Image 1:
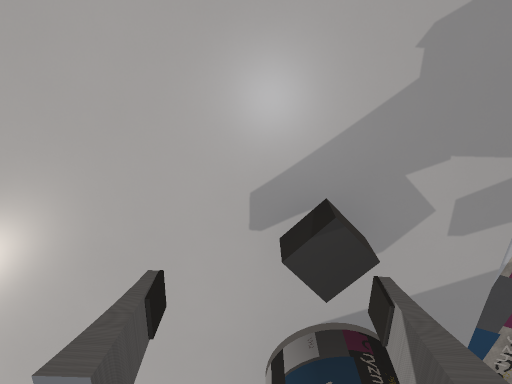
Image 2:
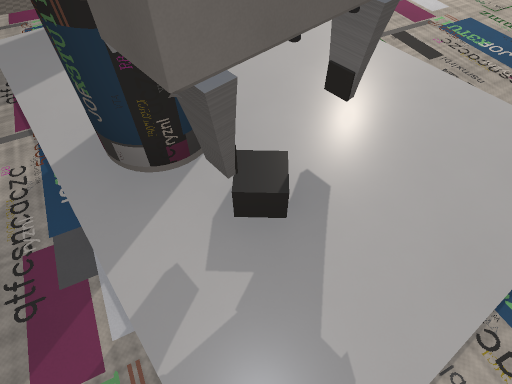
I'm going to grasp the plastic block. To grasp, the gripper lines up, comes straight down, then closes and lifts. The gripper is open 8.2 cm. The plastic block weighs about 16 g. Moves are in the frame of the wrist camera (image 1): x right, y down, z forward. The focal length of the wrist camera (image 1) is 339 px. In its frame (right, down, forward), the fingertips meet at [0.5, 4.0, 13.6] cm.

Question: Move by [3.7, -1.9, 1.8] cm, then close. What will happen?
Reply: It's held firmly, and lifts cleanly.

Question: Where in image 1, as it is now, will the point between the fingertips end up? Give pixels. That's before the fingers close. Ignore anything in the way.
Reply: [348, 236]

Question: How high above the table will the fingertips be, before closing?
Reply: 0.6 cm
